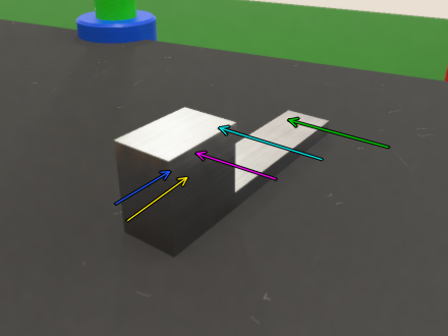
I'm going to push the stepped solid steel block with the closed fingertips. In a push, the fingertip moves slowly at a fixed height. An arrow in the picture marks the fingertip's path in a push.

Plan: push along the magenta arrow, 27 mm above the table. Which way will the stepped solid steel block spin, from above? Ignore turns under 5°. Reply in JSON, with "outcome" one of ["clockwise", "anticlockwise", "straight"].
{"outcome": "clockwise"}
